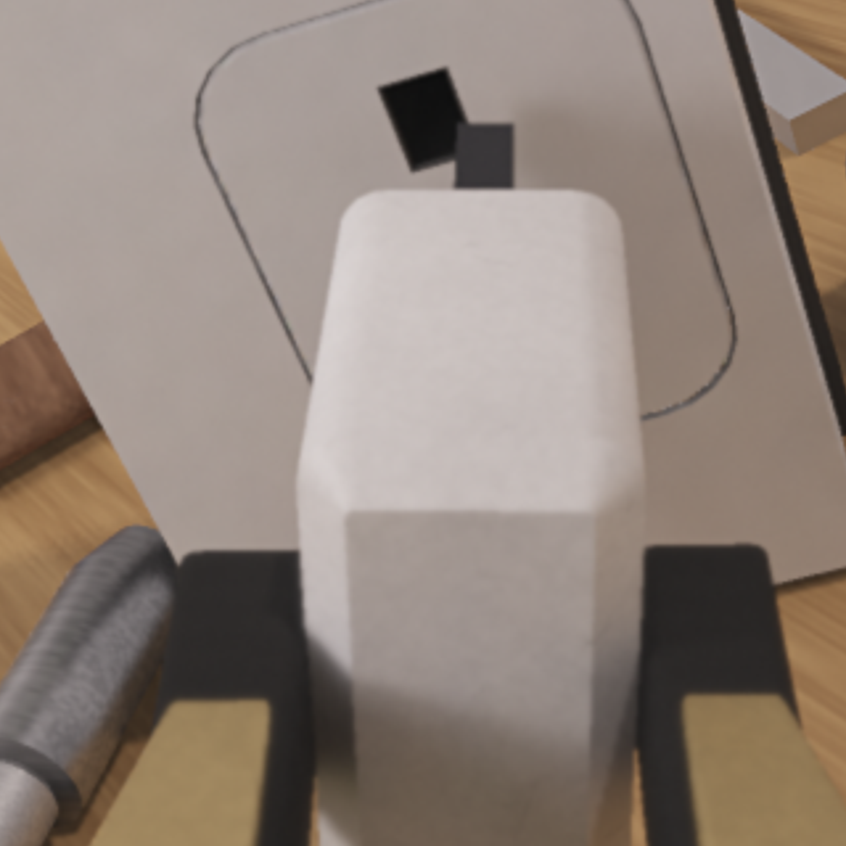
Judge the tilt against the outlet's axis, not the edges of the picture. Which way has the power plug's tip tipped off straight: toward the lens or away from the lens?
Away from the lens, by 3°.
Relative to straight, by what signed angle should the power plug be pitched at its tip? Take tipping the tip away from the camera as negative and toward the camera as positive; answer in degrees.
+3°
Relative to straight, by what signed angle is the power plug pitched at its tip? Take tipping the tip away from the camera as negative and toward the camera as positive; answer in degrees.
-3°
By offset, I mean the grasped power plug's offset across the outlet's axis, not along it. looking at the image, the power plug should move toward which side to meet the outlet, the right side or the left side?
the left side
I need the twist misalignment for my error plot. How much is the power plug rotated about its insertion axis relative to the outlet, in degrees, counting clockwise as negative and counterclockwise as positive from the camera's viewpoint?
-18°
